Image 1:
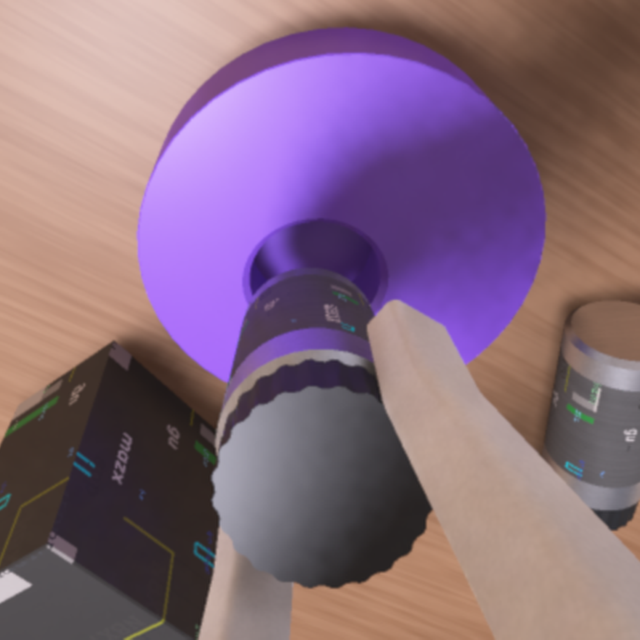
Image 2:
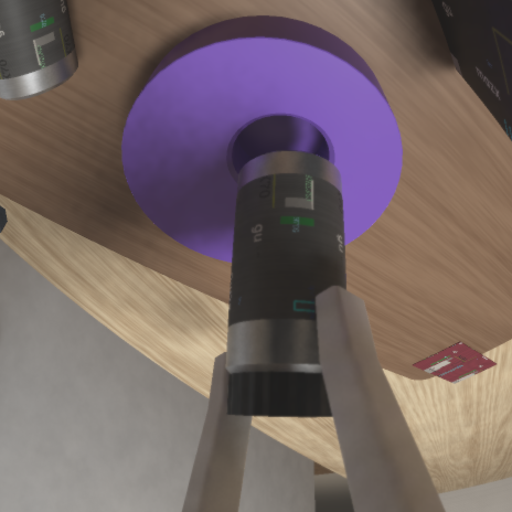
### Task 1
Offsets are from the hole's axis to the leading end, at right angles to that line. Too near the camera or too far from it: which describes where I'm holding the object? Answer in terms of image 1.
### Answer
Too far from it.
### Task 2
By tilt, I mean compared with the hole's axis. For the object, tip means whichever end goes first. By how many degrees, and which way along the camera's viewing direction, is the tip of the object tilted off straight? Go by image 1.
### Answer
20° away from the camera
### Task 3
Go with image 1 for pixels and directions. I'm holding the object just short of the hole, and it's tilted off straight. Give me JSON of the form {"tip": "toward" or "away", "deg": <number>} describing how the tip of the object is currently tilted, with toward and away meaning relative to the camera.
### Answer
{"tip": "away", "deg": 20}
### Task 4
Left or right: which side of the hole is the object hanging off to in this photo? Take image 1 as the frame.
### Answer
left
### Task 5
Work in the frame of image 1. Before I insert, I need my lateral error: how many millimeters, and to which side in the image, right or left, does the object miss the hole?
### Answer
3 mm, left
